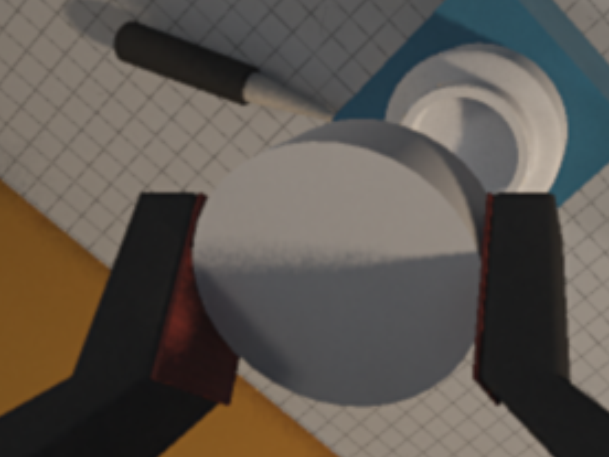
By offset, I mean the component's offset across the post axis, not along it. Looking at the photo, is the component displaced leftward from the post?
No
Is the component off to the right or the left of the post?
It's off to the right.
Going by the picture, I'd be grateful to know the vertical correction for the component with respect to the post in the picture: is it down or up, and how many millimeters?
Down, 1.9 mm
